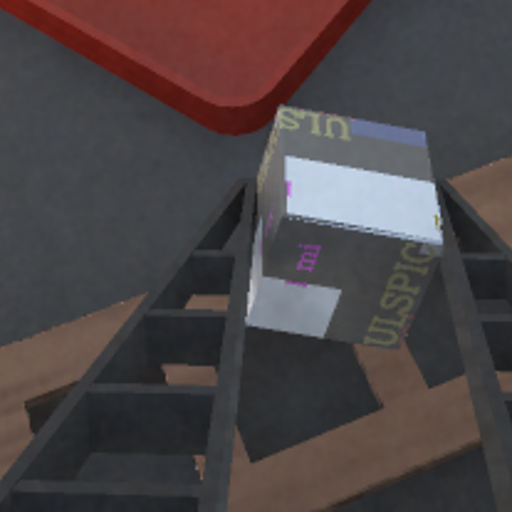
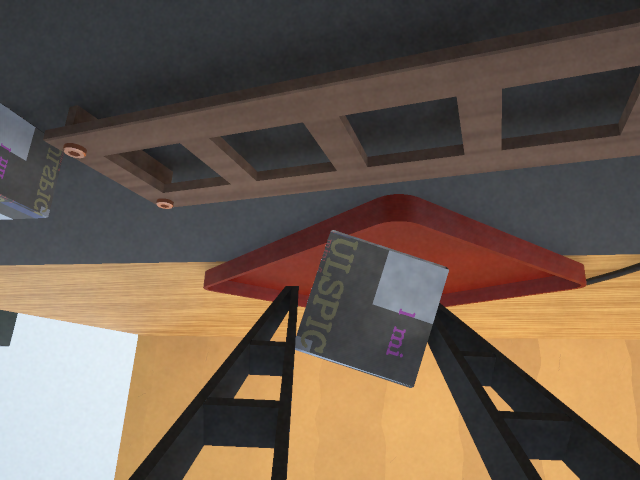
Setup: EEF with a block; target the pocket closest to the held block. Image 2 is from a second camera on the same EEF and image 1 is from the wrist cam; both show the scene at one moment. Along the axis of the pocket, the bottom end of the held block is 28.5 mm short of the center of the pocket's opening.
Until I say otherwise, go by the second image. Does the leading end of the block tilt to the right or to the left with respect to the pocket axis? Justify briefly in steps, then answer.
Leading end at (381, 252)
20 mm back along its center line: (354, 337)
If it were straight, that would be at (381, 342)
The difference has a component of 27.6 px to the left
At about 4.61 px/mm, that's 27.6 / 4.61 = 6.0 mm
Its rear end leans asin(6.0 / 20) = 17° that way, so its leading end points to the right
So: right

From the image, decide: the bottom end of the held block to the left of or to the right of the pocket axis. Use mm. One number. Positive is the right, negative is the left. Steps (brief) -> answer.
Leading end at (381, 252), pocket at (405, 136)
Gap along the axis ≈ 28.5 mm
Pushed straight in, it lands at (381, 141)
Its miss has a component of 24.0 px to the left
Scale that way ≈ 4.17 px/mm
Offset = 24.0 / 4.17 = 5.8 mm
So: -5.8

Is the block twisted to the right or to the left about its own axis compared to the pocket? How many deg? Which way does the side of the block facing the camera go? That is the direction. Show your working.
Across its leading end, its midline runs from (331, 235) to (431, 268)
Matched to the pocket, that would run from (334, 238) to (432, 266)
So it's rolled about 23° to the right
So: 23° right

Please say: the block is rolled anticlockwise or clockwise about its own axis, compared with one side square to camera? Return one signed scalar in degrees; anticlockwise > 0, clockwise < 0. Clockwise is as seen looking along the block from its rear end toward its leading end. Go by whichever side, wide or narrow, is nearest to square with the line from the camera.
-7

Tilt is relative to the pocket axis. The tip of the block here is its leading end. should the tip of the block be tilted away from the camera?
yes

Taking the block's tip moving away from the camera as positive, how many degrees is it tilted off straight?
-10°
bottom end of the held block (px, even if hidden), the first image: (318, 277)
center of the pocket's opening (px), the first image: (290, 369)
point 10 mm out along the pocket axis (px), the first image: (289, 344)
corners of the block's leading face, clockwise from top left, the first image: (249, 212), (381, 236), (395, 349), (247, 324)
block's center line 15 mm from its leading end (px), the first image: (342, 214)
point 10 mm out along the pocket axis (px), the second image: (406, 174)
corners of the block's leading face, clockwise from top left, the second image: (333, 229), (446, 267), (419, 269), (329, 240)
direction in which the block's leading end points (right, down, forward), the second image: [0.31, -0.95, 0.09]
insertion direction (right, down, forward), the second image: [0.05, -0.95, 0.31]
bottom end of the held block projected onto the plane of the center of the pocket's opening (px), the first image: (319, 355)
